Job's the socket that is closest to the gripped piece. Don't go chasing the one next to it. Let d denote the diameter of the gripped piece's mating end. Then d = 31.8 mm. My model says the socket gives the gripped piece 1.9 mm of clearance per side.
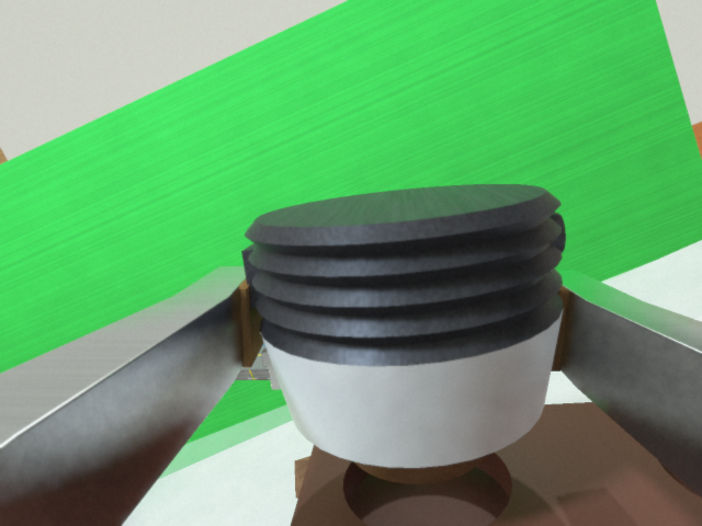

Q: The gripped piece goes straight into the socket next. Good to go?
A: Yes. It's lined up and straight, so guide it straight in.
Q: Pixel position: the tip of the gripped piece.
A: [417, 436]
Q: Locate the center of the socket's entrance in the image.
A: [425, 477]
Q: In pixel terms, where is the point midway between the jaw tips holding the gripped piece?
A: [395, 304]
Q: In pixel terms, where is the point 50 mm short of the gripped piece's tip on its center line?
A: [396, 203]
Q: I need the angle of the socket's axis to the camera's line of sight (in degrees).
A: 53°
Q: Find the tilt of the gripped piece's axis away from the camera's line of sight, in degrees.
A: 57°
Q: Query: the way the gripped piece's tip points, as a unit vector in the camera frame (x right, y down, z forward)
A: [0.11, 0.97, 0.22]
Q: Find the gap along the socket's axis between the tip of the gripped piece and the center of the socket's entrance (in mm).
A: 9.1 mm
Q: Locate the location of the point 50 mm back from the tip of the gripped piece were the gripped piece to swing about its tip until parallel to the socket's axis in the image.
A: [396, 203]
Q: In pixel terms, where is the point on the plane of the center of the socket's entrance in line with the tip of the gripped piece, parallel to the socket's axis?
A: [420, 474]
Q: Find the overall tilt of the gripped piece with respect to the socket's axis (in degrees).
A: 0°
